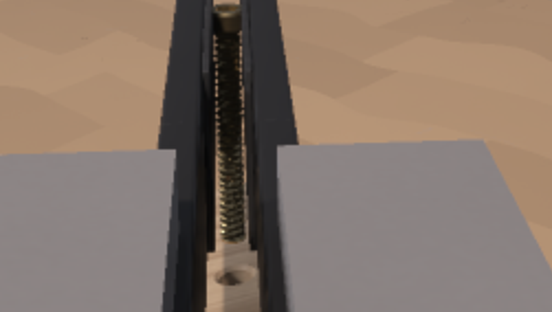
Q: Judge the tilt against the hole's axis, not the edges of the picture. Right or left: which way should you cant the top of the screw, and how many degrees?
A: Left, 7.1 degrees
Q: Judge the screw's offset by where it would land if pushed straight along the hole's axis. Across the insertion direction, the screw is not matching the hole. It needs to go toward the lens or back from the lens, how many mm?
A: Toward the lens, 4.1 mm.
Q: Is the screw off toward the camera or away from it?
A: away
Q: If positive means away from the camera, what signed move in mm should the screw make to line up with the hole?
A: -4.1 mm
